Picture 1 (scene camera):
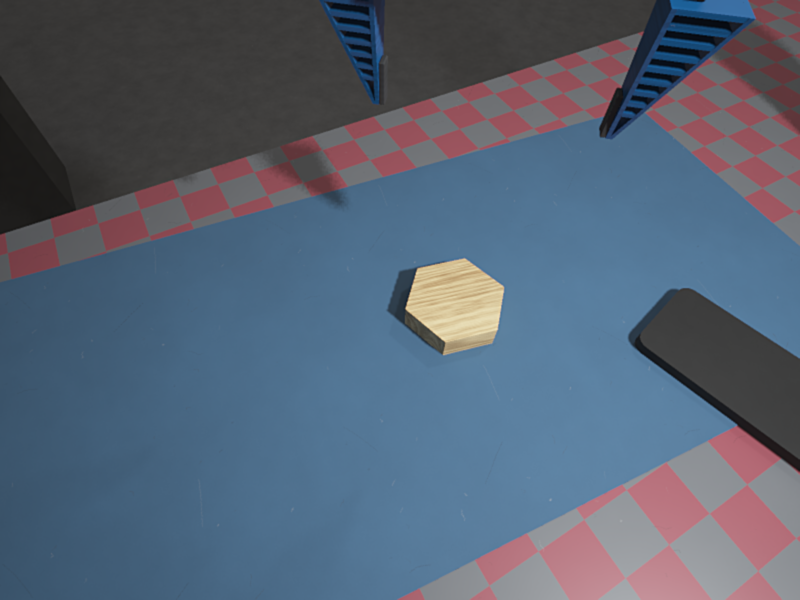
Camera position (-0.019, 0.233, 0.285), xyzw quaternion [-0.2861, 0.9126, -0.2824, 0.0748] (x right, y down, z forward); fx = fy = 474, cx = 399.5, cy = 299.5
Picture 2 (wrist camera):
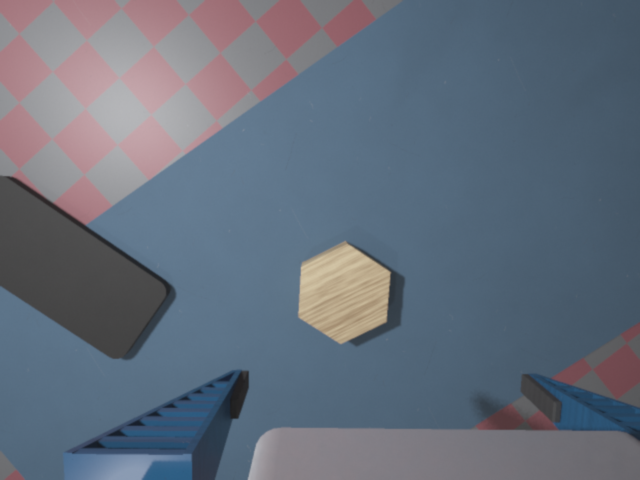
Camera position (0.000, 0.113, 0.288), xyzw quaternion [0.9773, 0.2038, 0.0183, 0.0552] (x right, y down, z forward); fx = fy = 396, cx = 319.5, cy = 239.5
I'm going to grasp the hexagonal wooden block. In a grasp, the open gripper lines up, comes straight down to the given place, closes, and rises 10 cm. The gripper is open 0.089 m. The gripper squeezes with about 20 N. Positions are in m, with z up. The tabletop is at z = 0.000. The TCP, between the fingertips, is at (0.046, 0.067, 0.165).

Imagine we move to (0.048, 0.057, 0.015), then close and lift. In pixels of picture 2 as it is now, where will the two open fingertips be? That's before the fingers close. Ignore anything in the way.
(281, 293) and (407, 295)

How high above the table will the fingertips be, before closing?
0.015 m

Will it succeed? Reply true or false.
true

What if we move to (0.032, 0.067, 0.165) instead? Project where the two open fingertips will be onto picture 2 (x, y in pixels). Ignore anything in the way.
(212, 361) and (485, 364)

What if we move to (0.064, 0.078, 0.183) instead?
(315, 396) and (629, 399)
